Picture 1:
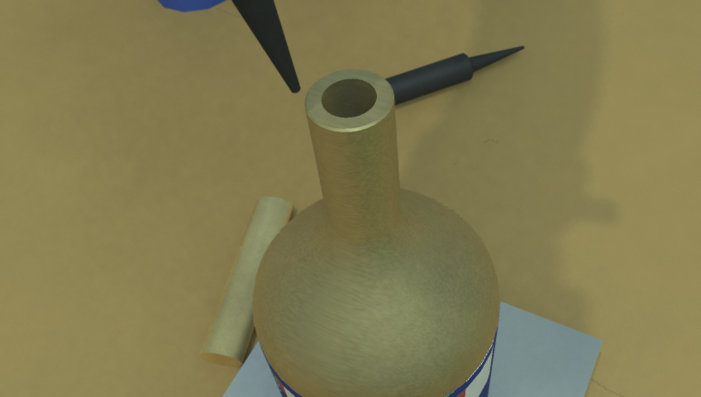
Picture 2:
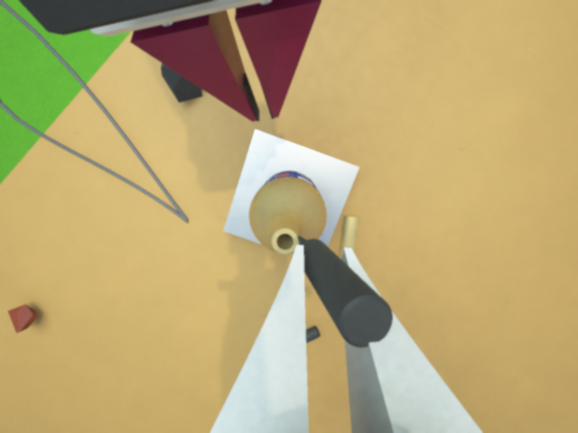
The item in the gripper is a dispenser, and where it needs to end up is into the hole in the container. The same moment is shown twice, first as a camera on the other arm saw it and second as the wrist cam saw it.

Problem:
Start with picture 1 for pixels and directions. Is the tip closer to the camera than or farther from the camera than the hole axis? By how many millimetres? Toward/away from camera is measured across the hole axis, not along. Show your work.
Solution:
Picture 1: tip at (295, 89), hole at (349, 97)
Picture 2: tip at (298, 237), hole at (285, 241)
Let g be the gap along the axis, d the offset away from picture 1's camera, and s the offset to the right in picture 1
s ≈ -9.2 mm
In picture 1 it looks 2.7 mm out along the axis: 0.73 g + 0.68 d + 0.03 s = 2.7
In picture 2 it looks -3.5 mm out along the axis: 0.3 g + 0.88 d + 0.36 s = -3.5
Solving: g = 6.3 mm, d = -2.3 mm
=> 2.3 mm closer

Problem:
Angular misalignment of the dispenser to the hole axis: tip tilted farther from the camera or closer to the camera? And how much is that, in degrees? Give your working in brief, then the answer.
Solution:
Tip at (295, 89)
10 mm back along its center line: (276, 47)
If it were straight, that would be at (286, 44)
The difference has a component of 0.0 px farther from the camera
At about 3.85 px/mm, that's 0.0 / 3.85 = 0.0 mm
Its back end leans asin(0.0 / 10) = 0° that way
=> 0°
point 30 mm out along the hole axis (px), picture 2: (283, 259)
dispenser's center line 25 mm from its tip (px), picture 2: (308, 248)
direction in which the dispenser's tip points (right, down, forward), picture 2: [-0.15, -0.17, 0.97]
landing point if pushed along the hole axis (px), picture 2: (298, 234)
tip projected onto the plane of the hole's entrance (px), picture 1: (301, 114)
